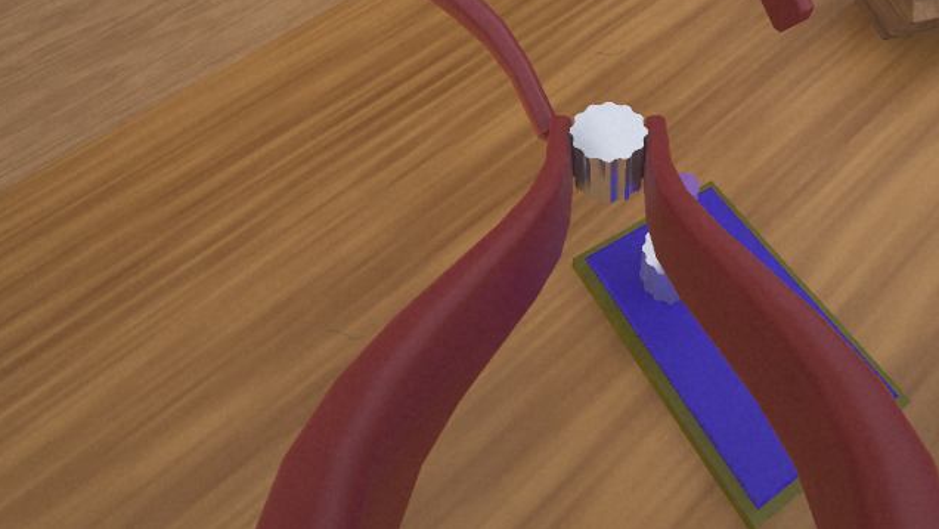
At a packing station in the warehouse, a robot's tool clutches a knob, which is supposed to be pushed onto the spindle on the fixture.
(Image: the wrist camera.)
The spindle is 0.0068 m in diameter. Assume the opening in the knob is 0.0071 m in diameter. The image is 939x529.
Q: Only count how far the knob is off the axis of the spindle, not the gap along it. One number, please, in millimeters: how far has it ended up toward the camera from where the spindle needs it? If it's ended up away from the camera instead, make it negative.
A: -1.3 mm
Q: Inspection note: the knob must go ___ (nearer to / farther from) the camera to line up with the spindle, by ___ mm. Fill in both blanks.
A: Nearer to, 1.3 mm
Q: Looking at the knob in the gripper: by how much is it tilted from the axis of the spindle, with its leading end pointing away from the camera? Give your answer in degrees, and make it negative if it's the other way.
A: 0
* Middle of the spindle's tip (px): x=684, y=185
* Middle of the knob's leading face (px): x=608, y=173
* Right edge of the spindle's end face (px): x=699, y=186
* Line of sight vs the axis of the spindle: 35 degrees
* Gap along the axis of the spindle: 0.1 mm
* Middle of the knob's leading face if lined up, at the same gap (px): x=684, y=184
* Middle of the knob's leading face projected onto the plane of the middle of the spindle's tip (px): x=608, y=173
